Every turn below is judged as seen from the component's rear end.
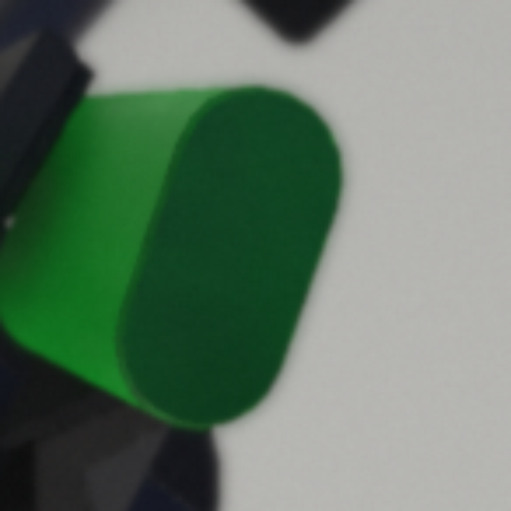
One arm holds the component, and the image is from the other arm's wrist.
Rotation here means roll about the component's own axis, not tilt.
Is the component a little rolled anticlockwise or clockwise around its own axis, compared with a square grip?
clockwise
